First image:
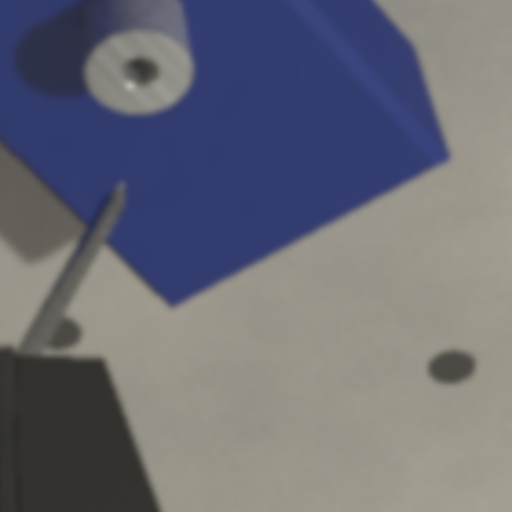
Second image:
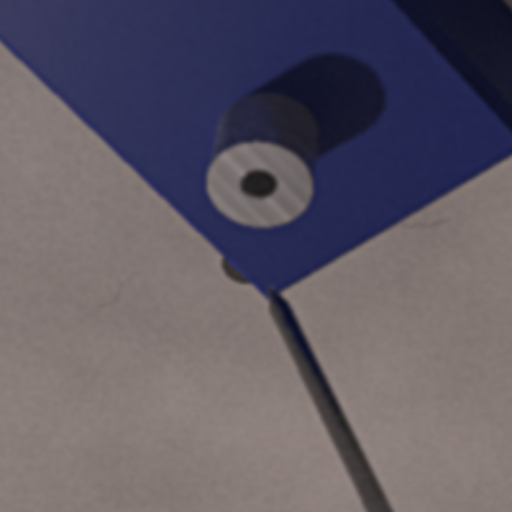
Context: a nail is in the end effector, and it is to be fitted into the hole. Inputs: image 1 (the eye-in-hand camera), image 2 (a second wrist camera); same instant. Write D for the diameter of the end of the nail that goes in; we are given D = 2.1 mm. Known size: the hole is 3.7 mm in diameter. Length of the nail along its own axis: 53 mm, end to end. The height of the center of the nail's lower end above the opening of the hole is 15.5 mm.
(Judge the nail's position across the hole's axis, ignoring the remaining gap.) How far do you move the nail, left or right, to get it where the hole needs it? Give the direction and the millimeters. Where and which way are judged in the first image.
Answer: 2.6 mm right
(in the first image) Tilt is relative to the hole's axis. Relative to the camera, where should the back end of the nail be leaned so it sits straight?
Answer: Away from the camera
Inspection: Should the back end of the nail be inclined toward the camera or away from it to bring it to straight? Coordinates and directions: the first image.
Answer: The back end should be inclined 6° away from the camera.
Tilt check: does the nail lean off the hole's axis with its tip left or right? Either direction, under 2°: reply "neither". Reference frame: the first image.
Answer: Right
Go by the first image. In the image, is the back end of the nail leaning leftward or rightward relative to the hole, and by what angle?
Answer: Leftward, 24°
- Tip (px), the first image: (124, 183)
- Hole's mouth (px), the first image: (139, 72)
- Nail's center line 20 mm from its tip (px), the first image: (43, 327)
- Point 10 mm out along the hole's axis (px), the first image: (147, 140)
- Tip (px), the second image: (268, 286)
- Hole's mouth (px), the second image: (259, 185)
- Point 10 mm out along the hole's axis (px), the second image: (248, 249)
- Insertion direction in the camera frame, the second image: [0.03, -0.47, 0.88]
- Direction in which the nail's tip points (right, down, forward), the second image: [-0.39, -0.47, 0.79]
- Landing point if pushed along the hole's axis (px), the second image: (285, 183)
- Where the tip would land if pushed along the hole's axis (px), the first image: (113, 75)
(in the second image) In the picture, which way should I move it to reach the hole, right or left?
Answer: left
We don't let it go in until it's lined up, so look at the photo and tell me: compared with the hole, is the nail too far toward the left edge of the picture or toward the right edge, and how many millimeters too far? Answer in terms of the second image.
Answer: Toward the right edge, 2.5 mm
